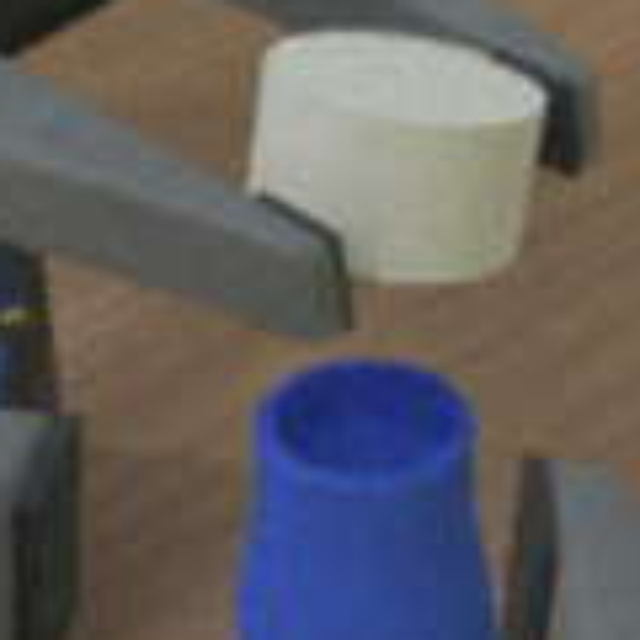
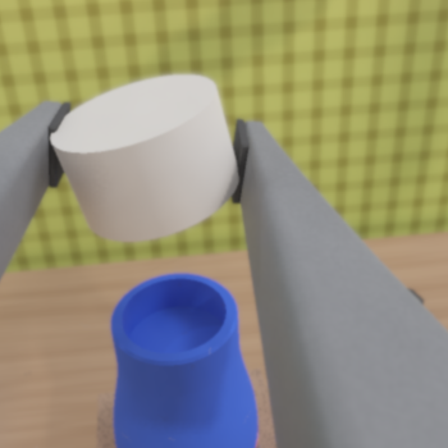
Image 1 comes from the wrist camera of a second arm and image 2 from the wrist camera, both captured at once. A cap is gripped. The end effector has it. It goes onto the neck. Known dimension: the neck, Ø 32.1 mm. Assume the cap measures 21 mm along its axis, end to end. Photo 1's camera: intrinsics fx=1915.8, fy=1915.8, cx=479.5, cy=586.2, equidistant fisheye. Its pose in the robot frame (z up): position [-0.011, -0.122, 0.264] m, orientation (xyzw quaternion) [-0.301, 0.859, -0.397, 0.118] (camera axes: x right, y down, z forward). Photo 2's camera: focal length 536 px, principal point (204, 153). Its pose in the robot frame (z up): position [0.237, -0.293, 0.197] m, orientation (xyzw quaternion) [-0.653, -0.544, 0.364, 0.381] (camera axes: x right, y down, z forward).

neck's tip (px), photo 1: (365, 418)
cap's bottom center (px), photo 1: (381, 227)
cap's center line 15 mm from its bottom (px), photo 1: (398, 121)
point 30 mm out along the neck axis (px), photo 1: (365, 239)
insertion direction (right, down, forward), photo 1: [-0.04, 0.75, 0.66]
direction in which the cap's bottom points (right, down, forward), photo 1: [-0.17, 0.83, 0.53]
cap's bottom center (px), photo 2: (162, 192)
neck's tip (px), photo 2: (174, 312)
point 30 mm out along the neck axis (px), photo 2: (162, 212)
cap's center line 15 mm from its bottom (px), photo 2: (142, 135)
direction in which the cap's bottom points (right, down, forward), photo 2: [0.26, 0.86, 0.44]
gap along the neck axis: 33.3 mm
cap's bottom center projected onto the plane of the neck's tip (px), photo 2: (174, 303)
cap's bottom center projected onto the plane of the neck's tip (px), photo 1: (380, 428)
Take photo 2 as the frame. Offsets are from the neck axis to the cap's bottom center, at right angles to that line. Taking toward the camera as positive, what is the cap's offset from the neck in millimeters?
-3.2 mm
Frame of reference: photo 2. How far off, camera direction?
3.2 mm too far from the camera.
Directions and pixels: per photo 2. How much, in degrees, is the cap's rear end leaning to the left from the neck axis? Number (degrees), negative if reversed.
11.3
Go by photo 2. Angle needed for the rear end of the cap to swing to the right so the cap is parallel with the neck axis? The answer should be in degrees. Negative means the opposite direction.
11.3
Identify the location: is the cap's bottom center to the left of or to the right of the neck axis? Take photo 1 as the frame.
right
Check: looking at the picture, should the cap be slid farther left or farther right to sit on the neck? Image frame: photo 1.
Farther left
